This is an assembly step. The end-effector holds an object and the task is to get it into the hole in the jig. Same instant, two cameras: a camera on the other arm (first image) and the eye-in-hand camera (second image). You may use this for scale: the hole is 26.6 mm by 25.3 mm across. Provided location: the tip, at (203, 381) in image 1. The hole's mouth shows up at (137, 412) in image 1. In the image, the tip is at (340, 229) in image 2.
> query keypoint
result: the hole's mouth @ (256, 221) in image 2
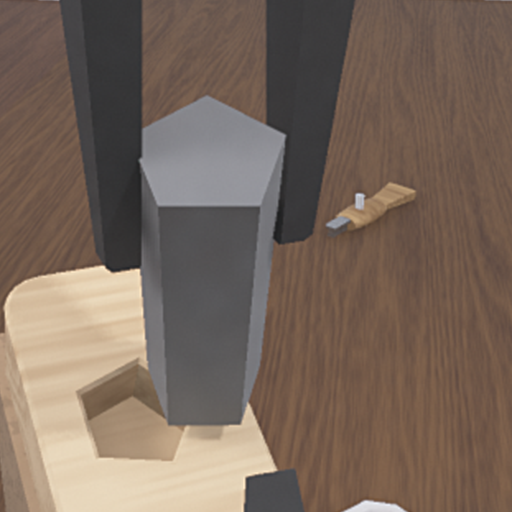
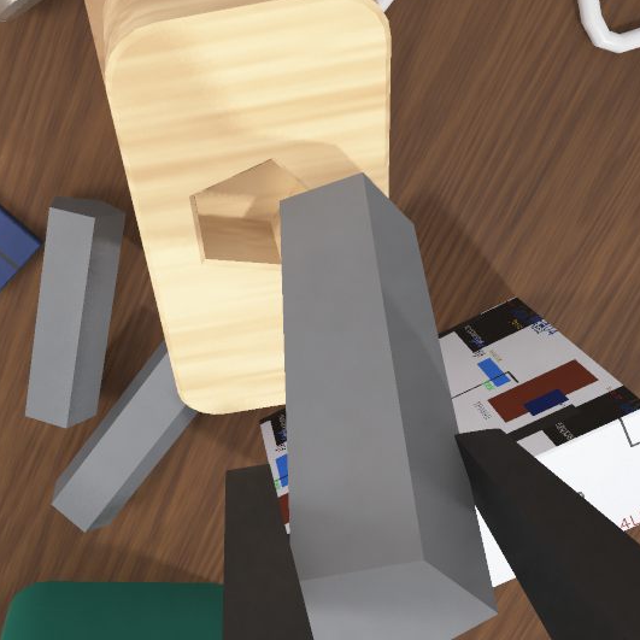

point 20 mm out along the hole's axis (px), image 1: (147, 365)
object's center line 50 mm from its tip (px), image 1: (206, 250)
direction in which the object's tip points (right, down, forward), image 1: [-0.01, 0.59, 0.81]
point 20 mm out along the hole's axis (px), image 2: (273, 288)
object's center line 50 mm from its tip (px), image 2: (364, 442)
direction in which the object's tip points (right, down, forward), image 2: [0.07, -0.68, 0.73]
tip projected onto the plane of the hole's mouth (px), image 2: (332, 207)
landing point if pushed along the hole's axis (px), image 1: (199, 397)
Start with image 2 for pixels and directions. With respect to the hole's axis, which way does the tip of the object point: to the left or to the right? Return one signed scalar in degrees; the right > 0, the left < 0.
9
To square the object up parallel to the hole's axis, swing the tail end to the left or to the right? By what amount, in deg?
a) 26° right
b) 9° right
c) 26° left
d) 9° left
b
